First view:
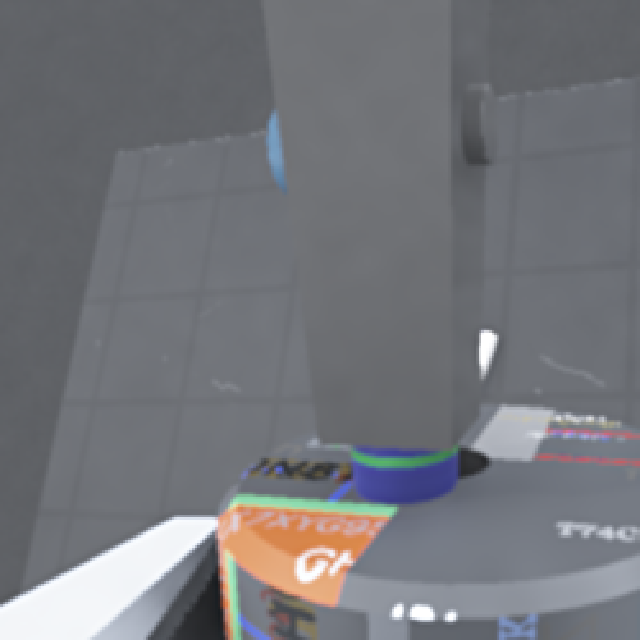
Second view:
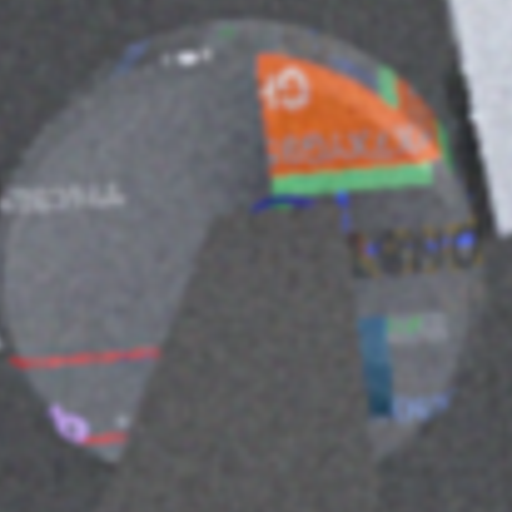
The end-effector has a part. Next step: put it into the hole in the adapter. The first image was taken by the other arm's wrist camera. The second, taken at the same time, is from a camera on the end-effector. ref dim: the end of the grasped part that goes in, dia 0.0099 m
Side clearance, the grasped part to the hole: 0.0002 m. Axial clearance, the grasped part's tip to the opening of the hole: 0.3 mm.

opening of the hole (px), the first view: (442, 462)
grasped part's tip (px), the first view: (407, 485)
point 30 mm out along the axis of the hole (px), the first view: (438, 170)
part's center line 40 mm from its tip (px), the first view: (386, 41)
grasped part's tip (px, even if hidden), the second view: (287, 240)
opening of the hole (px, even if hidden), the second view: (282, 308)
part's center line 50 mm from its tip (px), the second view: (262, 499)
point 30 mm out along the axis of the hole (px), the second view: (261, 451)
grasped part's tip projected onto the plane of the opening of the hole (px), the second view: (287, 239)
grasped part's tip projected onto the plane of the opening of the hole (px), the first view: (407, 487)
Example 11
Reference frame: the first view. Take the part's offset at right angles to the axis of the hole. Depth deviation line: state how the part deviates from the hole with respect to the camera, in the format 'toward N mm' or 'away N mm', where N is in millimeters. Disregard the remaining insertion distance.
toward 6.6 mm
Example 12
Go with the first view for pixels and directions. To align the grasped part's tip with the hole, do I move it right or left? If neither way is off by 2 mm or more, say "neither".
right
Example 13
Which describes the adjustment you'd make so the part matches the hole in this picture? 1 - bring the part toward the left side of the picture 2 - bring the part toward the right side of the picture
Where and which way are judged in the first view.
2
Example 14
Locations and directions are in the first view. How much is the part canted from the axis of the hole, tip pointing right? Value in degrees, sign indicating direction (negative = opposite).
1
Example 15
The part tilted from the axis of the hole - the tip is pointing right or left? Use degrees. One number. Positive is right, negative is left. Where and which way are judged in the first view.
1
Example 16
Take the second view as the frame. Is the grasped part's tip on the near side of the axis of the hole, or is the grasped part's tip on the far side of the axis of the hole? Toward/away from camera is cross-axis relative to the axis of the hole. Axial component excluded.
near side
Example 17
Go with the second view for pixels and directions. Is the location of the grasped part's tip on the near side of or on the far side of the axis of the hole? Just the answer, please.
near side
